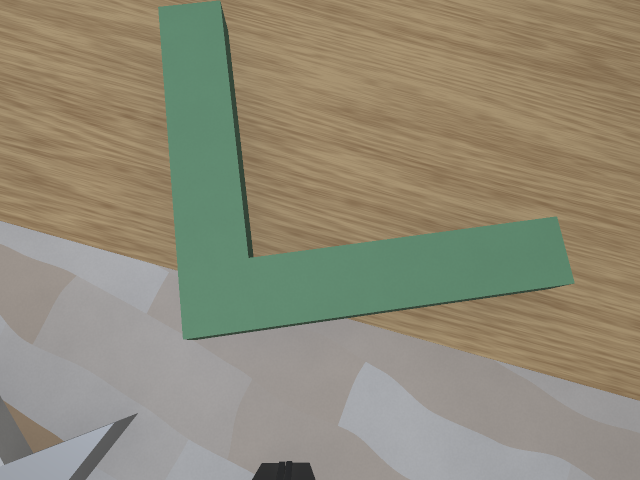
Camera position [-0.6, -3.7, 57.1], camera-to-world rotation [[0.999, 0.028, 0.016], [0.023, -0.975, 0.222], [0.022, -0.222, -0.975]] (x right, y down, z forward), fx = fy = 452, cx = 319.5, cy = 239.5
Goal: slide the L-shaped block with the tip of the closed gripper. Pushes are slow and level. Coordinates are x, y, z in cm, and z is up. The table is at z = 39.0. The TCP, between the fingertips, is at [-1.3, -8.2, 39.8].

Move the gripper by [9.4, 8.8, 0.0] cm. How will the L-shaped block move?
It slides, and turns counterclockwise by about 15° (seen from above).

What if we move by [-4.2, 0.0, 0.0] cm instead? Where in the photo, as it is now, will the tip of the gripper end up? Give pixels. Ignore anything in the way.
[166, 472]
